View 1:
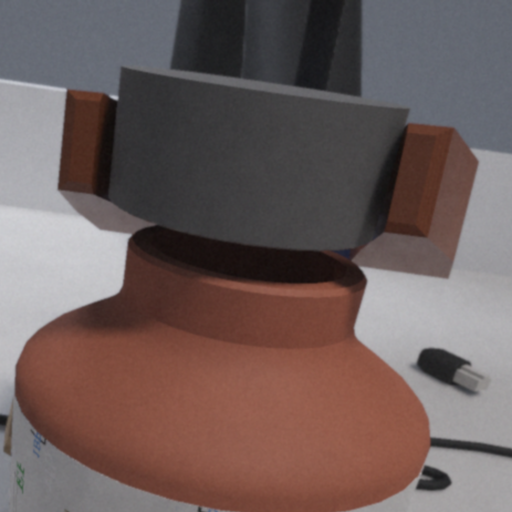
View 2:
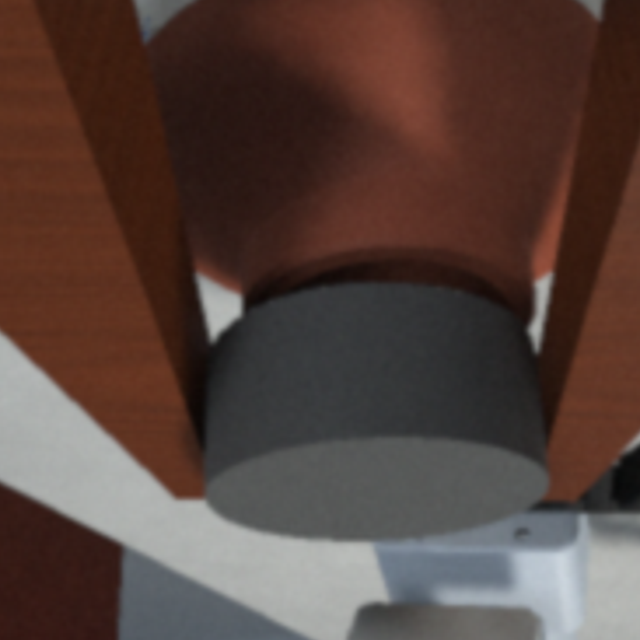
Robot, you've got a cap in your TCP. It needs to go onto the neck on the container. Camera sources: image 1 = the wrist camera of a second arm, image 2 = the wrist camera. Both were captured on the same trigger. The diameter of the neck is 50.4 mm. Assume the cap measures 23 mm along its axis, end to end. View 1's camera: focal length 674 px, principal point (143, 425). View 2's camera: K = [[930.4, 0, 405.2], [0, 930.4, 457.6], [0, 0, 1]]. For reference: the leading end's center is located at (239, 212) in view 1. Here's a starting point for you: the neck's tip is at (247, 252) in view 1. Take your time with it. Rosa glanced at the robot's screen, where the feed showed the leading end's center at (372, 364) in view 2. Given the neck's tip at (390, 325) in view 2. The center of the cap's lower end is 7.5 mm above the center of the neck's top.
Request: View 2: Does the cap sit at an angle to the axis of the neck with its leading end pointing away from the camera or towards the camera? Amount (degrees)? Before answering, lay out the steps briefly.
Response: Leading end at (372, 364)
20 mm back along its center line: (377, 477)
If it were straight, that would be at (377, 476)
The difference has a component of 0.7 px away from the camera
At about 2.07 px/mm, that's 0.7 / 2.07 = 0.3 mm
Its back end leans asin(0.3 / 20) = 1° that way, so its leading end points towards the camera
=> 1 degree towards
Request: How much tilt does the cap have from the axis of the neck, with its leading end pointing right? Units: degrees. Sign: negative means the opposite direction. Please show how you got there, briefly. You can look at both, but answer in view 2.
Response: Leading end at (372, 364)
20 mm back along its center line: (377, 477)
If it were straight, that would be at (377, 476)
The difference has a component of 0.0 px left
At about 6.25 px/mm, that's 0.0 / 6.25 = 0.0 mm
Its back end leans asin(0.0 / 20) = 0° that way
=> 0
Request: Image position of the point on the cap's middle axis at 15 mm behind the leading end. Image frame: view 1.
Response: (254, 134)
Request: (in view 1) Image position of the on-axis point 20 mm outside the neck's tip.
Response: (267, 150)
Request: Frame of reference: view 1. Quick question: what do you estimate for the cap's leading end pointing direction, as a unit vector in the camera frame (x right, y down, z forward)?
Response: [-0.12, 0.86, 0.49]
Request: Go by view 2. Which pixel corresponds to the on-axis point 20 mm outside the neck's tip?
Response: (395, 434)
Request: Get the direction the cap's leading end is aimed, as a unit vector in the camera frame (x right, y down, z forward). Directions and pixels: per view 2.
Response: [-0.05, -0.94, 0.33]
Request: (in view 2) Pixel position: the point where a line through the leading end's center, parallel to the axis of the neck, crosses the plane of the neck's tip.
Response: (371, 324)
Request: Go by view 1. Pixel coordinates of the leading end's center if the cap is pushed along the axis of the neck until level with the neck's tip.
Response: (232, 248)
